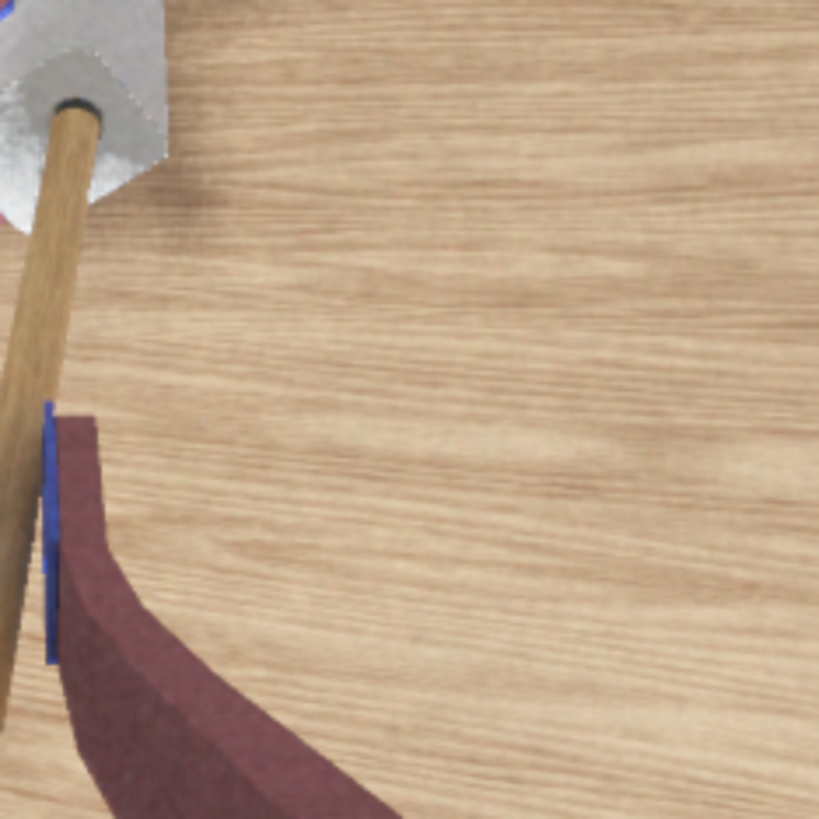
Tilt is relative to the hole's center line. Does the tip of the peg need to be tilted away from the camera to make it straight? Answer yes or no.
yes
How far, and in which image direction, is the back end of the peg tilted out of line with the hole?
4° to the left
